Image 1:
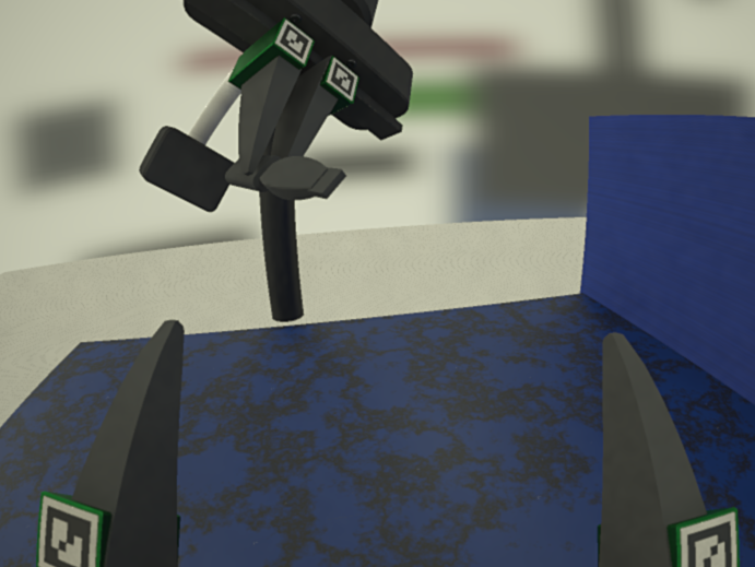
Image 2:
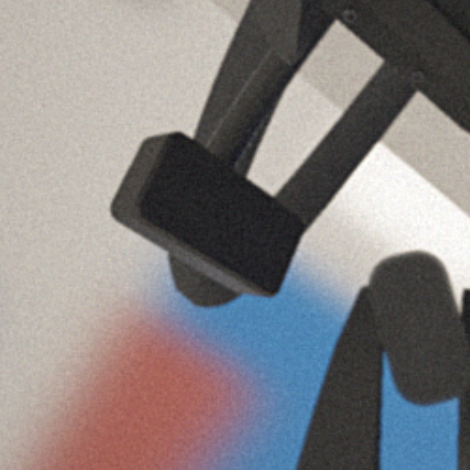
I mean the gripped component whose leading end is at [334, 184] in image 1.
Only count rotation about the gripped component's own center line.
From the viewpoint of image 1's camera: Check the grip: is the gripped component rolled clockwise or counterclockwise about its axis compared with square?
Clockwise

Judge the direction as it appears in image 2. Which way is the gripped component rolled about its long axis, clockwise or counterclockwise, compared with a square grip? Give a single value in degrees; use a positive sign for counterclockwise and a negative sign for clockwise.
+17

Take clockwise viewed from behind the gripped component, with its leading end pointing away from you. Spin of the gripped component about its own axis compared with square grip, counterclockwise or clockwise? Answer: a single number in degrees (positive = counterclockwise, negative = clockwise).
+17
